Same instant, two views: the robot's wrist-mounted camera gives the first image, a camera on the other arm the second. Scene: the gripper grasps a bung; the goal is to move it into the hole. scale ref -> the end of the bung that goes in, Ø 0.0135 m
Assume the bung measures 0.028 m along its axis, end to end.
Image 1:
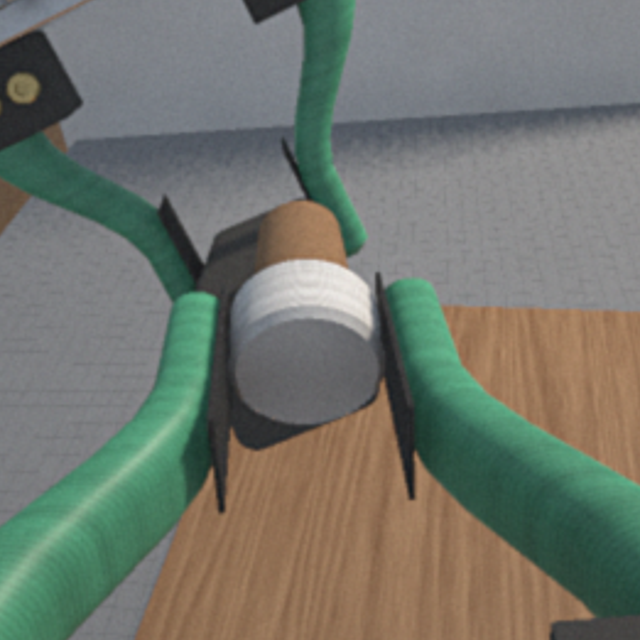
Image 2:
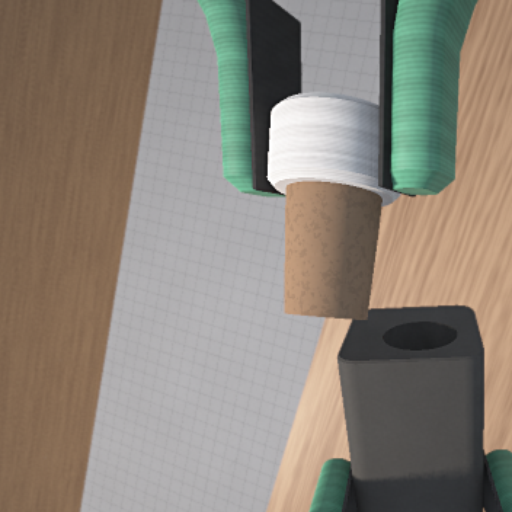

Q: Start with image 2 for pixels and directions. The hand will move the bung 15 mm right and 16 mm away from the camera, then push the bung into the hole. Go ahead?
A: No. Tilt the bung's back end 10° left and 19° toward the camera, pivoting on its tip. Then make that move, and push it straight in.
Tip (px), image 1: [299, 234]
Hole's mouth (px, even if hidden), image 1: [267, 344]
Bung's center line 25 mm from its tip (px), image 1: [306, 354]
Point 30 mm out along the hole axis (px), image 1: [262, 434]
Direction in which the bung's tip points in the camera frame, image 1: [-0.03, -0.47, 0.88]
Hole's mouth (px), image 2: [420, 334]
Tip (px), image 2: [326, 316]
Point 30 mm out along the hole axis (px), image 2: [411, 165]
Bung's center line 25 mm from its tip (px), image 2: [338, 142]
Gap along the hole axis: 11 mm
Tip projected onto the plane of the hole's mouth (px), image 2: [335, 381]
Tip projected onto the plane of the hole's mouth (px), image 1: [298, 218]

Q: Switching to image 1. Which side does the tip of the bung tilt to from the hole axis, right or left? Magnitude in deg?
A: Left, 1°
